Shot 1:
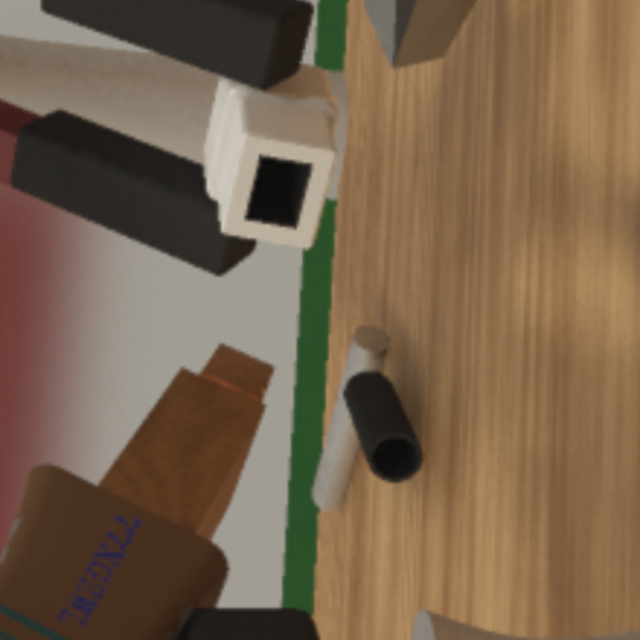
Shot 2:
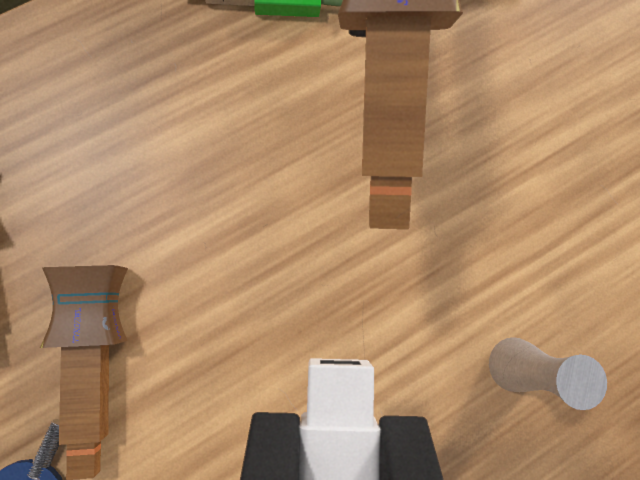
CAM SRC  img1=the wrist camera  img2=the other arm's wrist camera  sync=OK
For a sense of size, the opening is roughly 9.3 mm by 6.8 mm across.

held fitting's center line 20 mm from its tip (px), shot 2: (392, 136)
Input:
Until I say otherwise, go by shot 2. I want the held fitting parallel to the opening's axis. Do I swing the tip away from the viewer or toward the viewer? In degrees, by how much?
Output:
toward, 18.8°
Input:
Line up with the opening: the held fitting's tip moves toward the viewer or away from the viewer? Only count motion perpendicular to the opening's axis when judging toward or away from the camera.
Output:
away
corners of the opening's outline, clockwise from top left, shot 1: (259, 154), (313, 164), (296, 229), (243, 219)
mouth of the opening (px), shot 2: (340, 362)
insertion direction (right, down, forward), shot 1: [0.11, -0.37, 0.92]
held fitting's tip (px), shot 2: (388, 226)
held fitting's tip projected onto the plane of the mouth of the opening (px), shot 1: (226, 254)
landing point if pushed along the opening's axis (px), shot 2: (386, 366)
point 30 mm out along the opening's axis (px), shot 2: (343, 232)
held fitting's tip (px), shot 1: (237, 386)
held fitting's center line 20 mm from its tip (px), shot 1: (181, 477)
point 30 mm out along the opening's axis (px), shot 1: (298, 310)
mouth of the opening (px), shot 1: (278, 192)
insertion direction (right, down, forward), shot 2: [-0.03, 0.99, -0.11]
